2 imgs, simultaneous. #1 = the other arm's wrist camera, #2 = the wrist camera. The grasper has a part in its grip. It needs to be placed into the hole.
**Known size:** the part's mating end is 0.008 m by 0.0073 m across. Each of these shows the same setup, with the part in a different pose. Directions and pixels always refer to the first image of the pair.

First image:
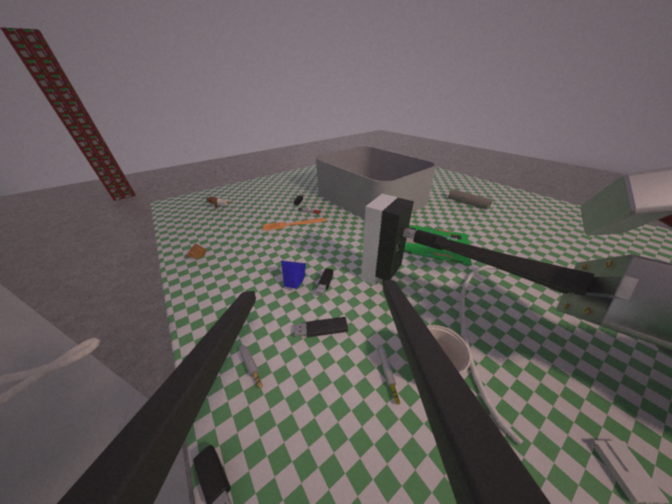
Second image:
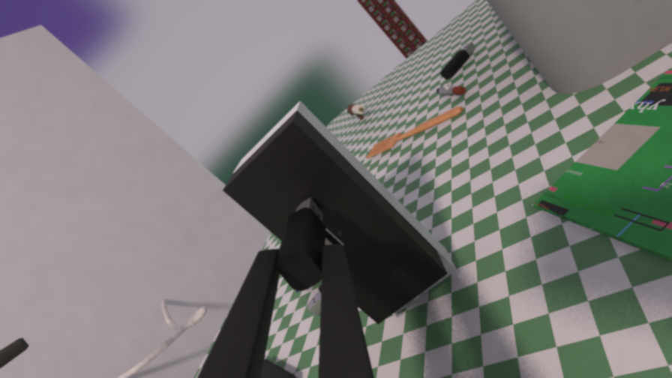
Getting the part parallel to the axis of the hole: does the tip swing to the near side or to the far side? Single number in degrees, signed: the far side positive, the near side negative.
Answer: -1

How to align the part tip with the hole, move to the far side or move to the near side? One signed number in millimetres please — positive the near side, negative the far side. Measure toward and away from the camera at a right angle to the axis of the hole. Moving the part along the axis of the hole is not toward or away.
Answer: -4.0

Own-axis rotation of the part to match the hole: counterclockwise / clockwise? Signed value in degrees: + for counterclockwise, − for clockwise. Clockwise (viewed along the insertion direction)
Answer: 11

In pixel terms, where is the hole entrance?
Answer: x=398, y=246

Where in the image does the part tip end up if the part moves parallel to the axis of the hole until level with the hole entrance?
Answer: x=402, y=232

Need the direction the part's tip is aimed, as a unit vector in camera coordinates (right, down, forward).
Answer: [-0.82, -0.32, 0.48]

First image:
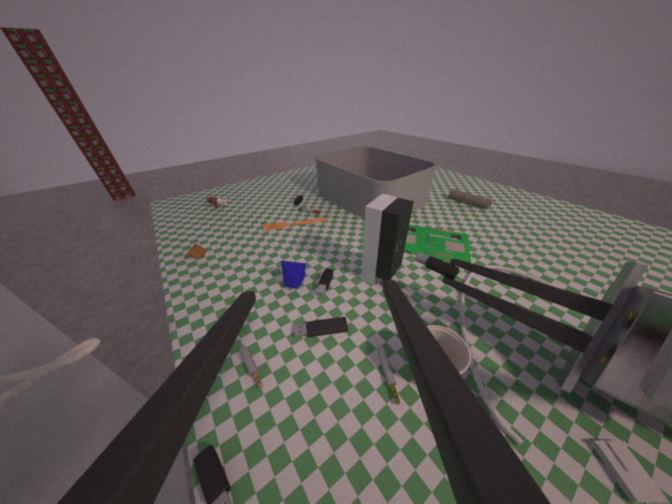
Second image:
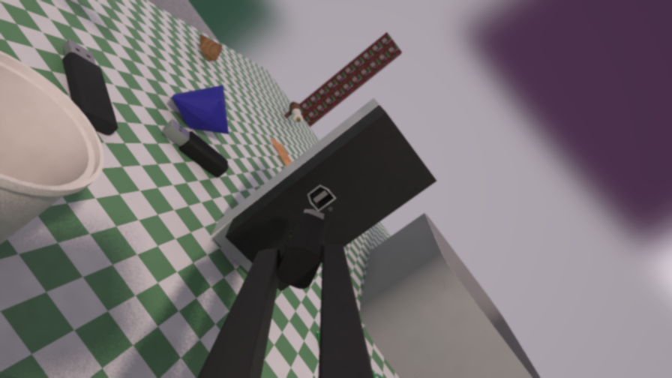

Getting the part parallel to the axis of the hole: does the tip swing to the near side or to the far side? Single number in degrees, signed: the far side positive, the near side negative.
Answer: -6

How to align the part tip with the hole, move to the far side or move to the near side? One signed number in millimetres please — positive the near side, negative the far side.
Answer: -0.2

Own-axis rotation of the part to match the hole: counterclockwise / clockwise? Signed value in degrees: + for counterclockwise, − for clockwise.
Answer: -28

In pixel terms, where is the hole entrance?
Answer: x=398, y=246

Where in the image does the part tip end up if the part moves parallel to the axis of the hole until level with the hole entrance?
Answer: x=397, y=250

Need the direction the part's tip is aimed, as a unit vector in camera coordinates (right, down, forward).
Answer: [-0.74, -0.39, 0.55]

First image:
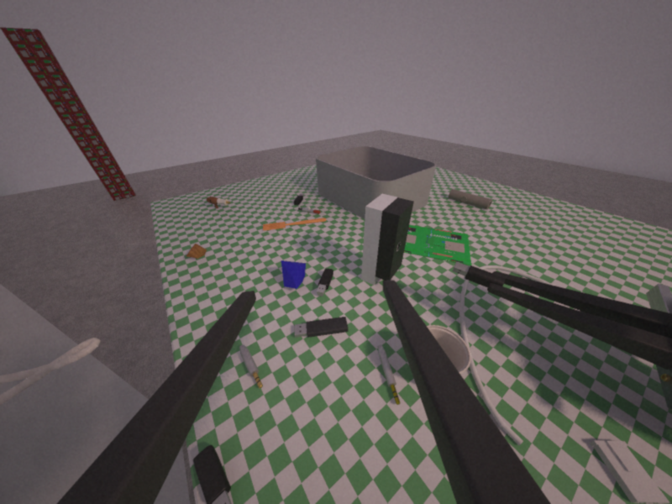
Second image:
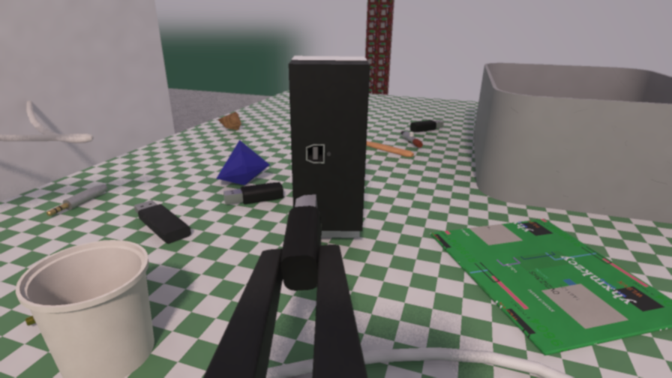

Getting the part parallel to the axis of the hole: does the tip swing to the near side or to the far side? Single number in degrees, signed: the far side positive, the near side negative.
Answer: 2

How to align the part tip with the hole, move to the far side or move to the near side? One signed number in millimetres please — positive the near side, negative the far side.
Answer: -0.6

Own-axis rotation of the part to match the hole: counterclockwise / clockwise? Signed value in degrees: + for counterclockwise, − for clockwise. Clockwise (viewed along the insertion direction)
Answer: -5

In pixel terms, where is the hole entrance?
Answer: x=398, y=246

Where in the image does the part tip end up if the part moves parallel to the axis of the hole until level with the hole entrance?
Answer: x=397, y=247

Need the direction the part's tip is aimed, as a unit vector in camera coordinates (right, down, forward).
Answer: [-0.82, -0.37, 0.44]

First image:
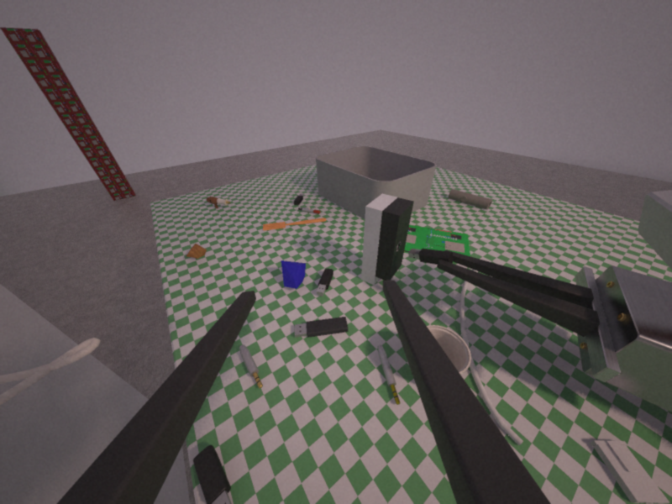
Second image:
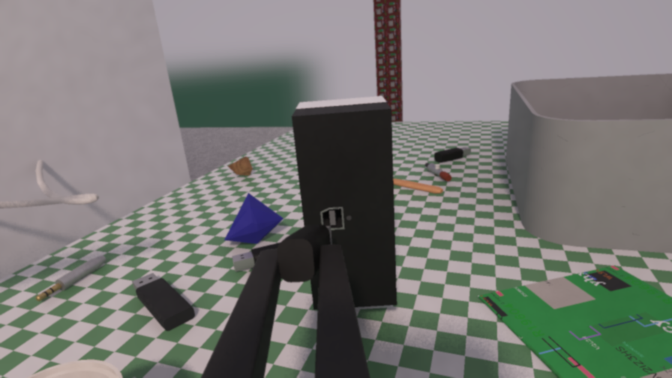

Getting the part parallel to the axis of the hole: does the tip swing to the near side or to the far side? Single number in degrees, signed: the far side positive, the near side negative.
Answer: -16

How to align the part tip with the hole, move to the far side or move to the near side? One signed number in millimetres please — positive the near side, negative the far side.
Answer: -2.7

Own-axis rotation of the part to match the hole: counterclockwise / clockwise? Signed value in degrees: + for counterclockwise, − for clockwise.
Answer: -2

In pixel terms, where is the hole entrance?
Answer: x=398, y=246

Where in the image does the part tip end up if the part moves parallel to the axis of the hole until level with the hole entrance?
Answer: x=396, y=248

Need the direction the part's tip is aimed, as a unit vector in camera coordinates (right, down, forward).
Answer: [-0.69, -0.13, 0.71]

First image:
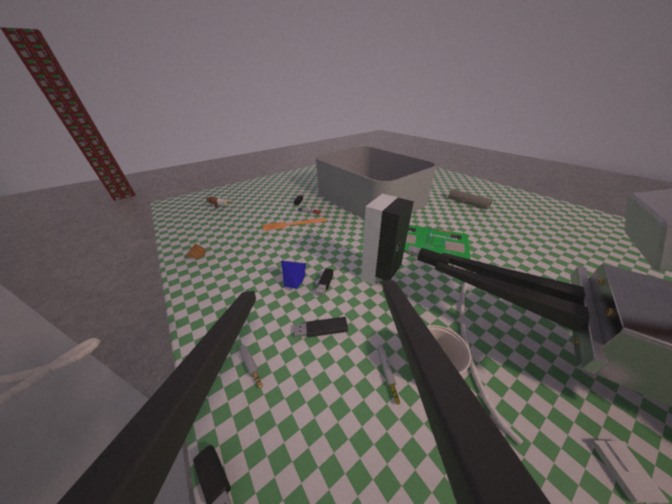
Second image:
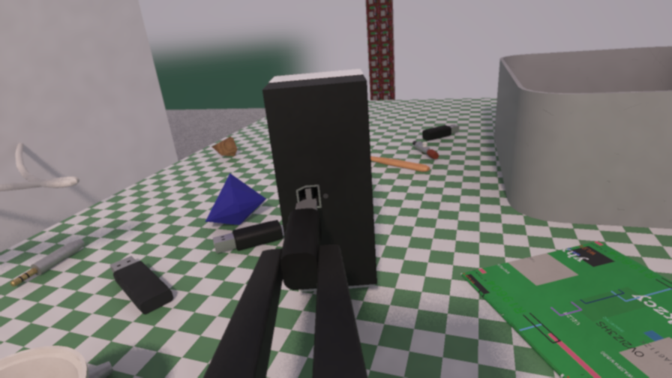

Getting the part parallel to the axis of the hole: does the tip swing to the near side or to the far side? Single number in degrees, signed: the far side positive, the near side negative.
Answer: 0

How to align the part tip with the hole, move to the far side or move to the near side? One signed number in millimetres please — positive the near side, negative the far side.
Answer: 0.0

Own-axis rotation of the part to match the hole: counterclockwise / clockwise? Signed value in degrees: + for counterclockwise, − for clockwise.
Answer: 0

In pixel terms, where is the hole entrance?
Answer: x=398, y=246

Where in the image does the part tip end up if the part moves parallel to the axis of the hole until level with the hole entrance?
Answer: x=398, y=246

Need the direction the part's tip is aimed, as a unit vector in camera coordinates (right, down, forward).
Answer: [-0.82, -0.33, 0.47]

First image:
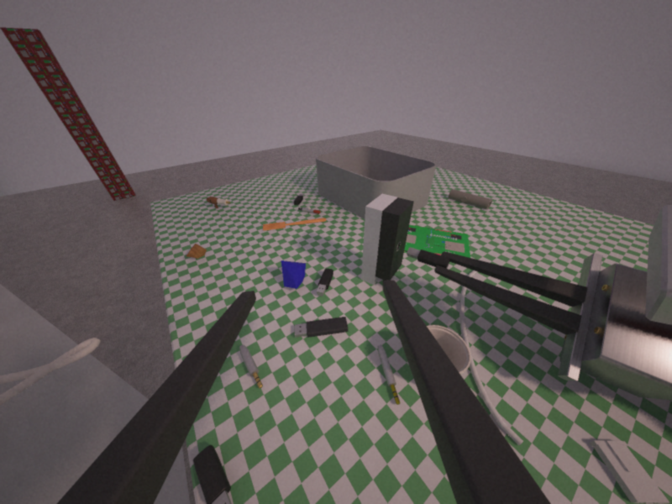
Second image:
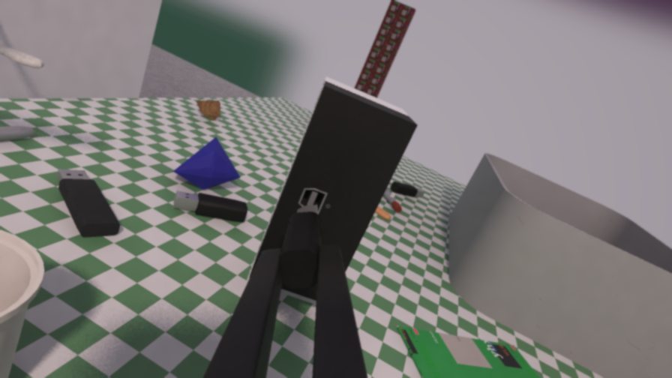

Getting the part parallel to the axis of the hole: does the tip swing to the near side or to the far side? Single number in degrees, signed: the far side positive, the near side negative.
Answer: -2

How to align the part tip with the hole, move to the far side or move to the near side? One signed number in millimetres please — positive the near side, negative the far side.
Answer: 1.0

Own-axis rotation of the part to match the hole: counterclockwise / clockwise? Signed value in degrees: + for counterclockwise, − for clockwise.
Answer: -27

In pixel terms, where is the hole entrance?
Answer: x=398, y=246

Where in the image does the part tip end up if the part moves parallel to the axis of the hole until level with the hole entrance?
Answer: x=398, y=248

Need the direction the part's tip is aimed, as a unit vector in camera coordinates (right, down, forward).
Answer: [-0.80, -0.32, 0.51]
